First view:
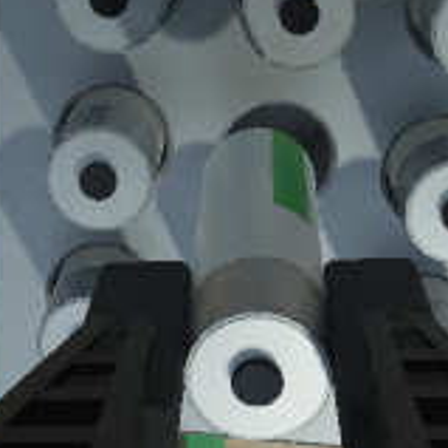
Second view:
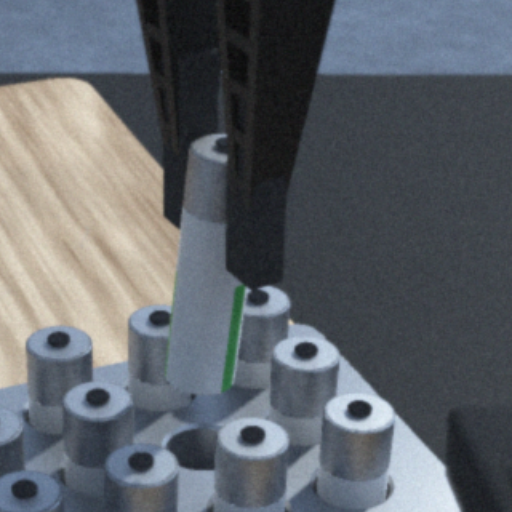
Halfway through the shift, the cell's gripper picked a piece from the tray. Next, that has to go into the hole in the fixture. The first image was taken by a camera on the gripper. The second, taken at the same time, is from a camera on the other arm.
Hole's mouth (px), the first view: (276, 158)
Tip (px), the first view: (258, 180)
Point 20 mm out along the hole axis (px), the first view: (279, 200)
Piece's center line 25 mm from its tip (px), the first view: (257, 264)
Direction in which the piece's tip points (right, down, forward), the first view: [0.06, -0.46, 0.89]
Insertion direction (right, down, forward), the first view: [0.05, -0.37, 0.93]
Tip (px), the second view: (199, 377)
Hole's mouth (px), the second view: (201, 446)
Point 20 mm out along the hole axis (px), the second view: (204, 367)
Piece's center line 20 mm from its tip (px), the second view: (210, 291)
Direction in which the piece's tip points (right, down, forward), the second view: [-0.08, 0.82, 0.56]
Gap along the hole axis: 20 mm
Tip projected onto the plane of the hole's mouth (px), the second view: (197, 456)
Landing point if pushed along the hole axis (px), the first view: (257, 139)
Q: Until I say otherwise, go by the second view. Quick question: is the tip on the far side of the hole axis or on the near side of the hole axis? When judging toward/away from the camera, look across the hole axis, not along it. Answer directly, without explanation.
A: Near side
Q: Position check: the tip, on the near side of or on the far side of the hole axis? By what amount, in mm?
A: 4 mm to the near side
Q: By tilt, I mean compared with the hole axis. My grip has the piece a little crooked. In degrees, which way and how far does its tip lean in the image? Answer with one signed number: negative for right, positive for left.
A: 4.8°
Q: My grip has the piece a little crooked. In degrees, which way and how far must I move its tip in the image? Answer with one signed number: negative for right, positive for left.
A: -4.8°
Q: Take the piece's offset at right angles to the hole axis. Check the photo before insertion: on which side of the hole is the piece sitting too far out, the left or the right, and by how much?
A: The left, 1 mm
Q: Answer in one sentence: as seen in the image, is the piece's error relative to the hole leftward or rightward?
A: Its error is leftward.
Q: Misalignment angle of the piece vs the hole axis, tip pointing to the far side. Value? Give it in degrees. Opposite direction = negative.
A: -2.5
